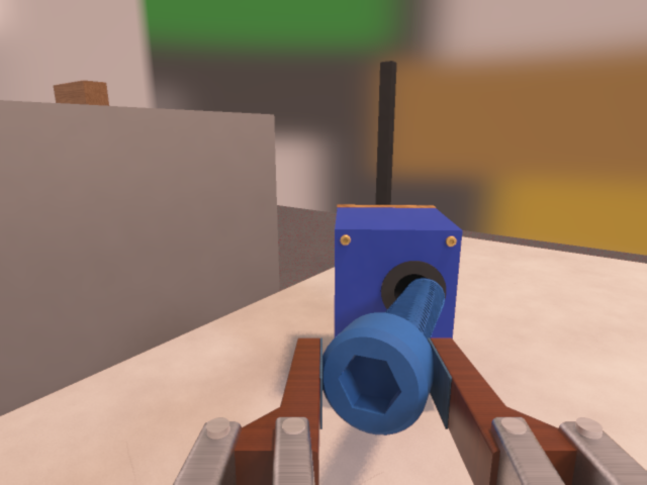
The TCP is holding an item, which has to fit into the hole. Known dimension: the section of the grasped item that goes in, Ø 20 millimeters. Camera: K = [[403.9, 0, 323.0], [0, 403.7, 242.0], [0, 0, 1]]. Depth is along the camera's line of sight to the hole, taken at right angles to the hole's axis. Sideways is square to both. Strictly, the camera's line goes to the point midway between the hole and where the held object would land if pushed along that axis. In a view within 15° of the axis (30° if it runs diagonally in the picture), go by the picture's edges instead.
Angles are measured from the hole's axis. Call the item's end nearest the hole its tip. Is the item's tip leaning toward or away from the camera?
It's leaning away from the camera.
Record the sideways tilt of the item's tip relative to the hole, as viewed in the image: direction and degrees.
Right, 14°
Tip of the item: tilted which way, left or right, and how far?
14° to the right
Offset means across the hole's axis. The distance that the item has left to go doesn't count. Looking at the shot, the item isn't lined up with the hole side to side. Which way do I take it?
Left
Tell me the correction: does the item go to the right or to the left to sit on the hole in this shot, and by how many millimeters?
To the left, 4.4 millimeters
